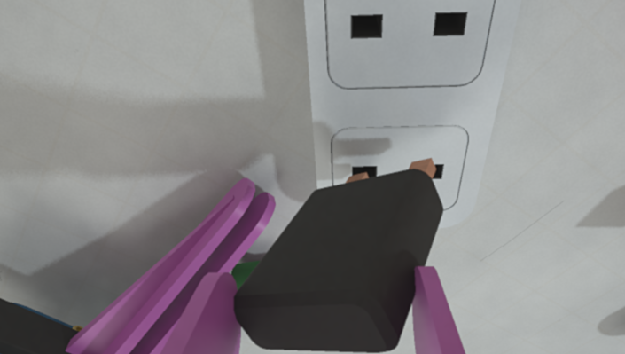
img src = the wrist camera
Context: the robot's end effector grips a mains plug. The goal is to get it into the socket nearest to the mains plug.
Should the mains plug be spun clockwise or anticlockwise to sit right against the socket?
clockwise

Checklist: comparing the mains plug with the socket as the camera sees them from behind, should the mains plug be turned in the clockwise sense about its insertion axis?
Yes

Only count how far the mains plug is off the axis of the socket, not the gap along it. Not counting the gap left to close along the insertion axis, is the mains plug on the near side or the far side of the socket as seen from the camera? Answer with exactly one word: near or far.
near

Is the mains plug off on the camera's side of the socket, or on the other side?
the camera's side

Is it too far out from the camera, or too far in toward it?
Too far in toward the camera, 7 mm.

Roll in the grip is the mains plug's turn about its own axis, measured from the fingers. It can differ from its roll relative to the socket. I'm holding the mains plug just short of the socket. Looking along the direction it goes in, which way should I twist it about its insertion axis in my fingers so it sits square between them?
Clockwise

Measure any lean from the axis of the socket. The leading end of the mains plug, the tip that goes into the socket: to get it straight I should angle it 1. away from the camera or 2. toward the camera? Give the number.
2

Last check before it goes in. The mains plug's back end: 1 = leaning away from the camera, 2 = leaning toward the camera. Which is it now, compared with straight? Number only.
2

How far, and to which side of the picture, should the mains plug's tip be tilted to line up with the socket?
21° to the left

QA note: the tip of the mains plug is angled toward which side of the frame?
Right

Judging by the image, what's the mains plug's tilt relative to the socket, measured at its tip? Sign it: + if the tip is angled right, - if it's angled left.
21°

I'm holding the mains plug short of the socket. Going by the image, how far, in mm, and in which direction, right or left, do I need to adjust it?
2 mm, right
